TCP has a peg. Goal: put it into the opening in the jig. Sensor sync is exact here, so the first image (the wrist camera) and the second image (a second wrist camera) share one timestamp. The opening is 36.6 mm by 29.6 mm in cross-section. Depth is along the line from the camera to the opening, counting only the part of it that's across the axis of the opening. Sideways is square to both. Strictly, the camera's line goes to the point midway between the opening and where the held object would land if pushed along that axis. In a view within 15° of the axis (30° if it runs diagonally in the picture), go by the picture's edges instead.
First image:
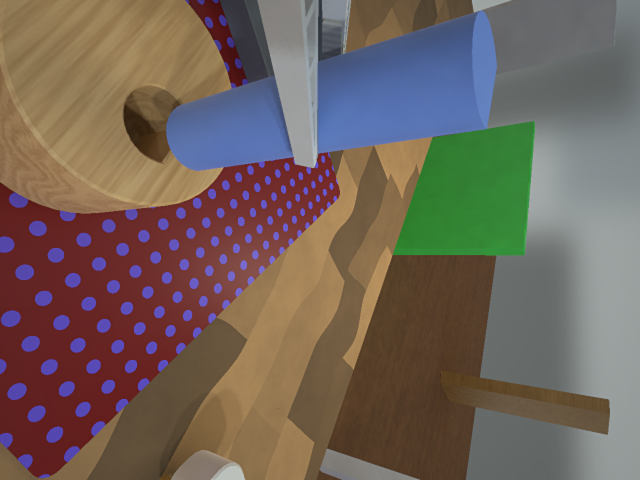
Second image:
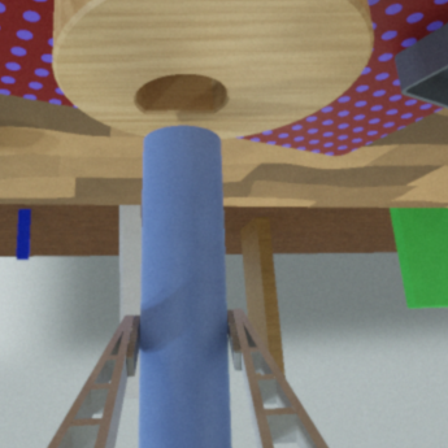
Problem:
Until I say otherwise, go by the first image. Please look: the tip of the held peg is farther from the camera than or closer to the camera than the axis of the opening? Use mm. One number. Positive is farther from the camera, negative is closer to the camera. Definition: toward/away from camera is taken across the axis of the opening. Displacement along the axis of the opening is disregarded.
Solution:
6.2

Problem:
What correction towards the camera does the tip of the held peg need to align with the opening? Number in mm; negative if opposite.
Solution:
6.2

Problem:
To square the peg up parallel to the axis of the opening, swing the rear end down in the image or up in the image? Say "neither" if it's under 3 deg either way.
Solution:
neither

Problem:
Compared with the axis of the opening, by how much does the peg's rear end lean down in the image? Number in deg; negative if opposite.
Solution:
1

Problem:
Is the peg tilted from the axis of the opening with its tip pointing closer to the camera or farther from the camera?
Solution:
farther

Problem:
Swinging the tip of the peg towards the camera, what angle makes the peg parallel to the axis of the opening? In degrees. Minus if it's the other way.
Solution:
2

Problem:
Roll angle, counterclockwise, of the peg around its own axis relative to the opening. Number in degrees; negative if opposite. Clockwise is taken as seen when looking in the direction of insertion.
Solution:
6

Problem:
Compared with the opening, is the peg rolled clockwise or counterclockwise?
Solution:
counterclockwise

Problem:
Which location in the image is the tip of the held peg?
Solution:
(195, 137)

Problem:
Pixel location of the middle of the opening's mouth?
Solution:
(160, 124)

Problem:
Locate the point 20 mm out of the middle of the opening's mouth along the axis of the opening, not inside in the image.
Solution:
(187, 116)

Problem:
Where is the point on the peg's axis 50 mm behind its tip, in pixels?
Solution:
(271, 120)

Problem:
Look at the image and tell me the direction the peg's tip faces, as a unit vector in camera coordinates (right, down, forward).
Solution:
[-0.82, -0.01, 0.58]

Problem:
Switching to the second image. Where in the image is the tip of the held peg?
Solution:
(182, 142)

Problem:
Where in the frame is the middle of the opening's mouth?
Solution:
(181, 99)

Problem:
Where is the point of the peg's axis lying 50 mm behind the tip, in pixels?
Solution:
(183, 262)

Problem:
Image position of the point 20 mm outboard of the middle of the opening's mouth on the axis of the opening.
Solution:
(184, 145)

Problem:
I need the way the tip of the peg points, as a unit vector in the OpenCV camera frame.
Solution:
[-0.01, -0.95, 0.31]

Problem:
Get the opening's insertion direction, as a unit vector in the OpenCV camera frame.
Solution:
[-0.05, -0.95, 0.30]

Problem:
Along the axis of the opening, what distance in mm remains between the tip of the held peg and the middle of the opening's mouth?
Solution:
13.5 mm

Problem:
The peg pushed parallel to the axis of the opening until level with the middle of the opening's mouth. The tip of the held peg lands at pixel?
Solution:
(180, 113)

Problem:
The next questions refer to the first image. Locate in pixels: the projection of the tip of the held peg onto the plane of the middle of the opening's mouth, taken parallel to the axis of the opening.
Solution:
(178, 142)

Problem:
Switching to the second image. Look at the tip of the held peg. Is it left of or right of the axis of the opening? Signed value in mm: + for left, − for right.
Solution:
0.8
